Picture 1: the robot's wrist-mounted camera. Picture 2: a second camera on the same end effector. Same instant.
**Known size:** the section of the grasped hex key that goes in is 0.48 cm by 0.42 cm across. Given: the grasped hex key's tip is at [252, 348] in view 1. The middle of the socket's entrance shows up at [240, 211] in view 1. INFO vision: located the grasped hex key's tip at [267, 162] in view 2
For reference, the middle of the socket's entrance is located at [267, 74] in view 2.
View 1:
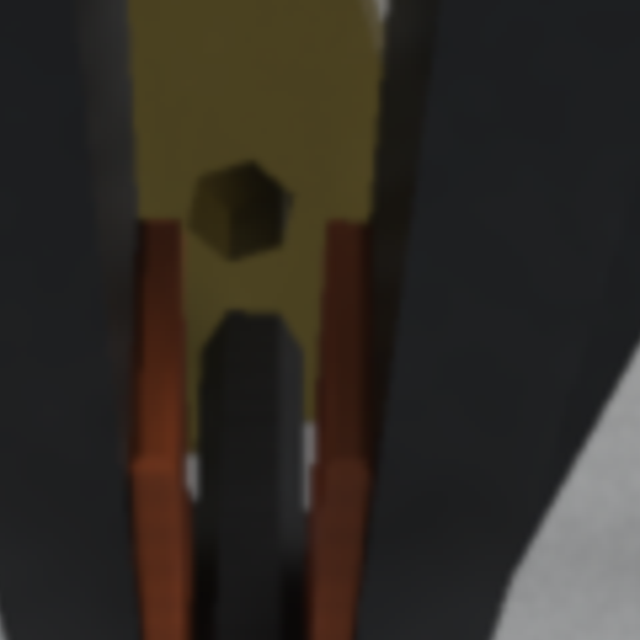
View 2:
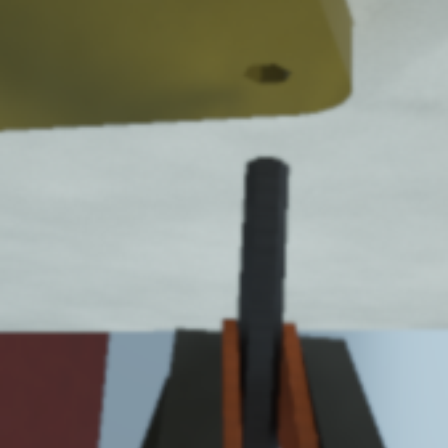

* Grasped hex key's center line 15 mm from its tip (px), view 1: [249, 518]
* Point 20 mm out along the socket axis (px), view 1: [235, 417]
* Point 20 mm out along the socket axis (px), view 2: [258, 256]
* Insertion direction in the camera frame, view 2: [0.06, -0.95, 0.30]
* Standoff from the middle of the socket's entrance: 0.0091 m
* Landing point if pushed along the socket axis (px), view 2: [271, 84]
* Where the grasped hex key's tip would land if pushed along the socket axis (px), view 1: [253, 259]
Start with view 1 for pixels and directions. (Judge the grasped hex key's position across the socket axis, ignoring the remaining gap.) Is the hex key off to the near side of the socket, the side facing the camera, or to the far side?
far
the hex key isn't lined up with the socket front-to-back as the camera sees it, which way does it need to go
forward, toward the camera
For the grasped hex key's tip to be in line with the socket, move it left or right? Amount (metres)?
0.0007 m left
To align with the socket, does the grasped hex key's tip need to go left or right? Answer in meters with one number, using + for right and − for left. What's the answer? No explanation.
-0.0007
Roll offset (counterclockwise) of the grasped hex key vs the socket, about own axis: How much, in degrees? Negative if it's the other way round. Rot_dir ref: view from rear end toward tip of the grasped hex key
-19
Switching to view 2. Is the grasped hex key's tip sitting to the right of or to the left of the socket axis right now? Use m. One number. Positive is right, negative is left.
0.0005
